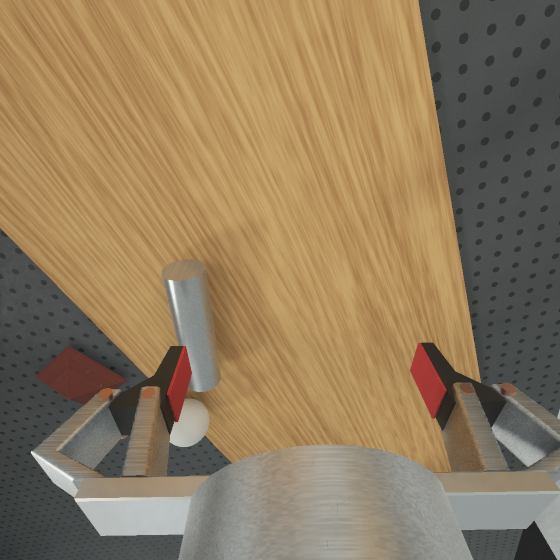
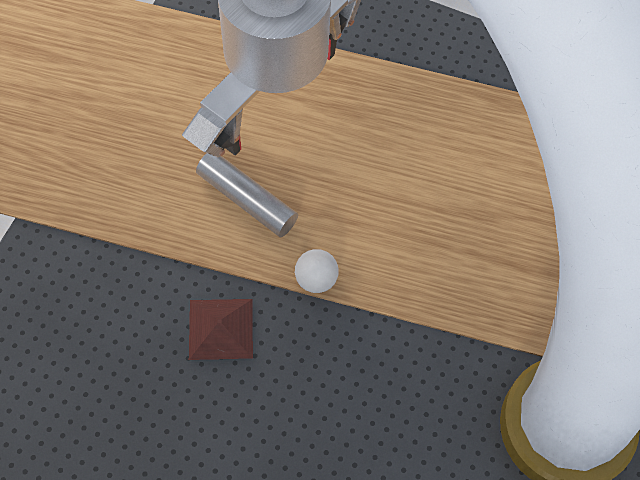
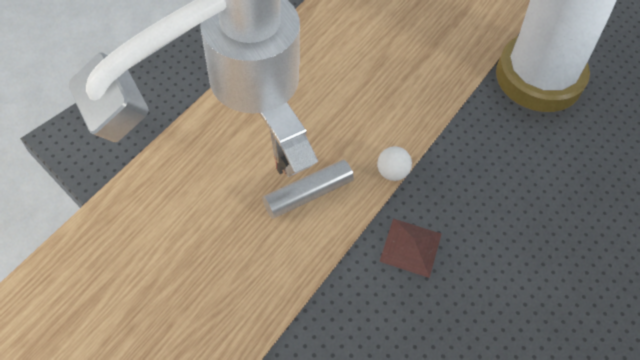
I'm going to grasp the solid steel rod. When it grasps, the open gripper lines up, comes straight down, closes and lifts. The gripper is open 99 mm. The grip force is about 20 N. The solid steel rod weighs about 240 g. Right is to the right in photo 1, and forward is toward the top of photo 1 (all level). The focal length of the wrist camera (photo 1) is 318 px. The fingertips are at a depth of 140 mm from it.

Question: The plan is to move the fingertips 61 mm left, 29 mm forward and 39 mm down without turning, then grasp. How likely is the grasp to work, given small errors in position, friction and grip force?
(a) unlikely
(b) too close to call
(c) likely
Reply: b
